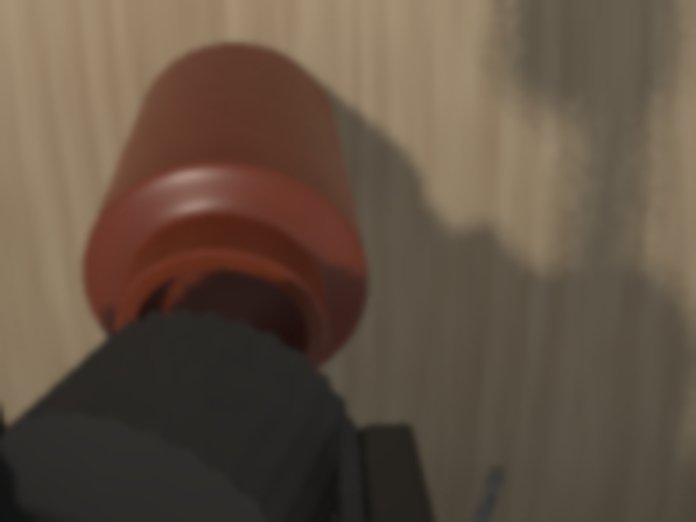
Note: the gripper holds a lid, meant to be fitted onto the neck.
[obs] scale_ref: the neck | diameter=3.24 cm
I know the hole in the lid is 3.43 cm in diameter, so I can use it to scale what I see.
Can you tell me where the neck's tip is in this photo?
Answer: (221, 337)
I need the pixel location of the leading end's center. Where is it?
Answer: (219, 423)
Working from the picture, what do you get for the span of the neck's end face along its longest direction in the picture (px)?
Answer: 205 px
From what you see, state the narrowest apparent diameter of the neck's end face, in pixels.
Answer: 153 px
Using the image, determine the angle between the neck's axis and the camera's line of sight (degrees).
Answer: 34.8°
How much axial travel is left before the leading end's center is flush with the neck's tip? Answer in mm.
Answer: 20.7 mm
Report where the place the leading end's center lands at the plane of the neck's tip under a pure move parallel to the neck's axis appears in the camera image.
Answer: (224, 342)
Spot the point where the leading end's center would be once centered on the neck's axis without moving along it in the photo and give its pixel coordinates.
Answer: (215, 418)
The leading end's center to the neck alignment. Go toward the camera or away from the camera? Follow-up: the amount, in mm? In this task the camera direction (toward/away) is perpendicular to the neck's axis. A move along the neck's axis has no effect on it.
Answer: Toward, 0.9 mm
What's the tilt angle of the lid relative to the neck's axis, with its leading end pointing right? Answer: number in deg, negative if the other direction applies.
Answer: 20.1
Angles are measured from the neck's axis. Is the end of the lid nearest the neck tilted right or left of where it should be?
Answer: right
